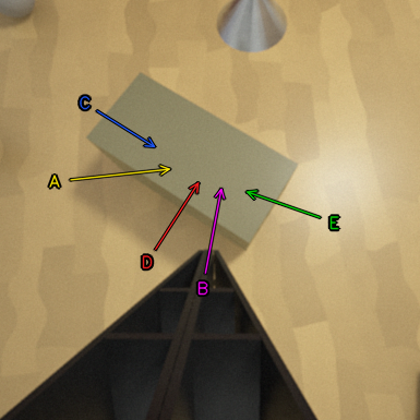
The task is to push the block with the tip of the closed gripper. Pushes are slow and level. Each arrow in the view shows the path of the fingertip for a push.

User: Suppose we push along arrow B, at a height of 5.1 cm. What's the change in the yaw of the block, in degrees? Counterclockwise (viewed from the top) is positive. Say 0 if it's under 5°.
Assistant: 19
